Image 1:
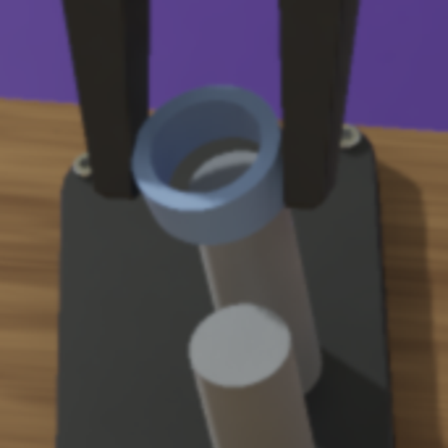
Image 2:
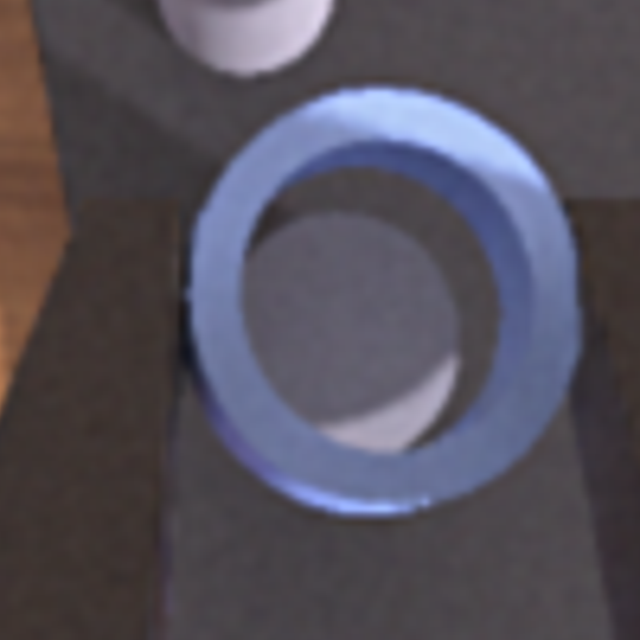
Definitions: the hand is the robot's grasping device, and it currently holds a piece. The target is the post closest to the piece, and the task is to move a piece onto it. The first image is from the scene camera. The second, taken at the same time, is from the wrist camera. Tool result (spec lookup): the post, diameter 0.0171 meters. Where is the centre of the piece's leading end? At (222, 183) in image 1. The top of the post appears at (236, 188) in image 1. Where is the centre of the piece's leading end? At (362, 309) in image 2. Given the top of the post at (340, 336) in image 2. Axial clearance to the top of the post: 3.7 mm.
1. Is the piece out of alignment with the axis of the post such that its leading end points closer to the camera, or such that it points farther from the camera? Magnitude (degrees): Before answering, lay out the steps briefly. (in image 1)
If it were straight, the piece would be seen about 40° from end-on
It's seen about 38° from end-on
Its back end leans 40 - 38 = 2° closer to the camera, so its leading end points farther from the camera
Answer: 2° farther
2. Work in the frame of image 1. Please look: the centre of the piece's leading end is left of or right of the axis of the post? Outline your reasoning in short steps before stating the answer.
Leading end at (222, 183), post at (236, 188)
Gap along the axis ≈ 3.7 mm
Pushed straight on, it lands at (225, 196)
Its miss has a component of 11.6 px left
Scale that way ≈ 5.71 px/mm
Offset = 11.6 / 5.71 = 2.0 mm
Answer: Left
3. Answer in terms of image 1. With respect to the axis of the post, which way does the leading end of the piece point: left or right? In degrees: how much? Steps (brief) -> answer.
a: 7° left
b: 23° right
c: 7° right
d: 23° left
Leading end at (222, 183)
10 mm back along its center line: (207, 151)
If it were straight, that would be at (214, 147)
The difference has a component of 7.4 px left
At about 5.83 px/mm, that's 7.4 / 5.83 = 1.3 mm
Its back end leans asin(1.3 / 10) = 7° that way, so its leading end points right
Answer: c
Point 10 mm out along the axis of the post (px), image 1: (228, 153)
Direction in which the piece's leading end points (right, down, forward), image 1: [0.11, 0.59, 0.80]
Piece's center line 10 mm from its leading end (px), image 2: (384, 293)
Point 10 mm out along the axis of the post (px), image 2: (345, 334)
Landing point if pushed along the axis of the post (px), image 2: (360, 311)
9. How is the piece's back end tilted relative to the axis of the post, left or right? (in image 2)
Right
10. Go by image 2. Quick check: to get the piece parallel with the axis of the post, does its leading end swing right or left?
Right
